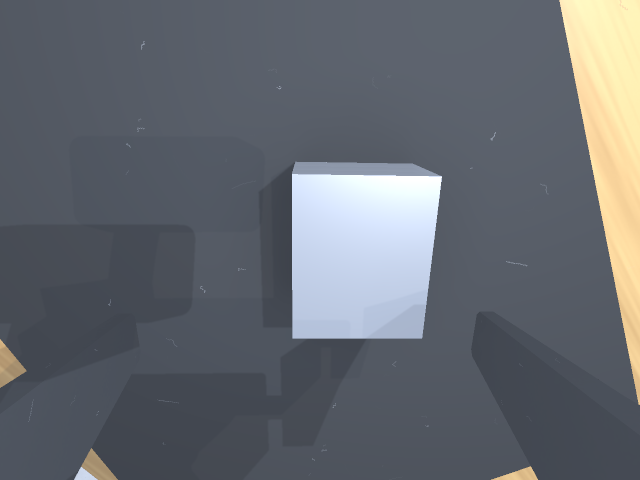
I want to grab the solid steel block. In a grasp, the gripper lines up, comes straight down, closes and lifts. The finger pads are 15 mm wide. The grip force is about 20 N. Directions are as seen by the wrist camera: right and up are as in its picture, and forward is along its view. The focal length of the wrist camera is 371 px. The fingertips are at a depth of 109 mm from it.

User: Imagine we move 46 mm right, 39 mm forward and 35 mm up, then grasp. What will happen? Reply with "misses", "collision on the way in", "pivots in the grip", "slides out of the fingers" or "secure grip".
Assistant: collision on the way in

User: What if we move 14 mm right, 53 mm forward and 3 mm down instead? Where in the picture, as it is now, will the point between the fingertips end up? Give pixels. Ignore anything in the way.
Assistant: (343, 308)

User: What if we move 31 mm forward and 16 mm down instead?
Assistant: (311, 355)
